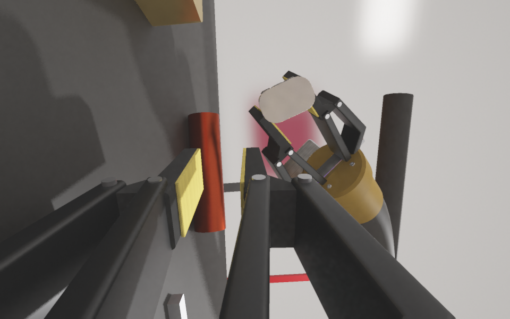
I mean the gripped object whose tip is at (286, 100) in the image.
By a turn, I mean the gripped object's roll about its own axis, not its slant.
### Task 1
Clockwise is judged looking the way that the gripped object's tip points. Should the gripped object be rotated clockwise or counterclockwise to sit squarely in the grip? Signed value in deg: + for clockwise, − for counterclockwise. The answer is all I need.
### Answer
20
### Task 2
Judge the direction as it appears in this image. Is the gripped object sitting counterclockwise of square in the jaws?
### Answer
no
